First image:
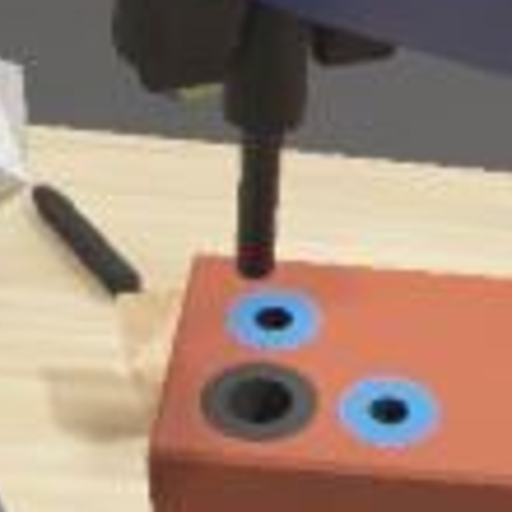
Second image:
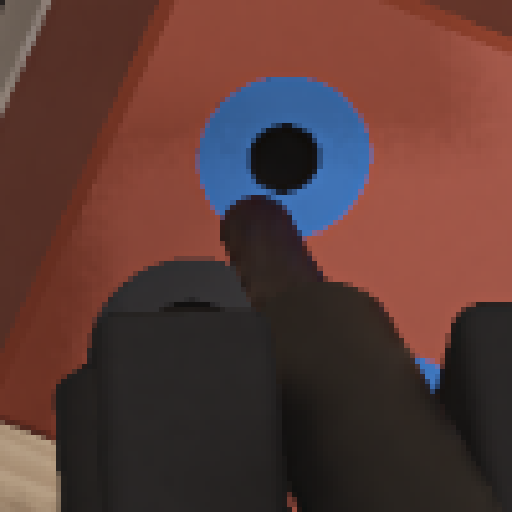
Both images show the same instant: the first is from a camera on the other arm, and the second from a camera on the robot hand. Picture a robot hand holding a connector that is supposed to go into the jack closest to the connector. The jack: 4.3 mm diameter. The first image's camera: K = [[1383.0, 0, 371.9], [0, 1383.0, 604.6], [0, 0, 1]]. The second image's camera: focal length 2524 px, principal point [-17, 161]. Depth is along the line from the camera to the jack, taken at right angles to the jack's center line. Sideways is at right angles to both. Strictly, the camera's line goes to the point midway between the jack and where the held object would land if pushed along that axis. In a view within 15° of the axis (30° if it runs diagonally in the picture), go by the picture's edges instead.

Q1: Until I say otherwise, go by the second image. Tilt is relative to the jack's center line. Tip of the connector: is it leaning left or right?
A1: Left.
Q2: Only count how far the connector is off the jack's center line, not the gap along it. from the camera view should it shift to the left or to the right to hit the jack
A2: to the right
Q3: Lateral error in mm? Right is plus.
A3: -2.8 mm
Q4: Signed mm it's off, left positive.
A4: 2.8 mm
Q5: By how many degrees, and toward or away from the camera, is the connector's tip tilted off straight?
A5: 1.9 degrees, toward the camera.
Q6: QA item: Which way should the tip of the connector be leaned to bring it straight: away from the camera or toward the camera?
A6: The tip should be leaned 1.9° away from the camera.
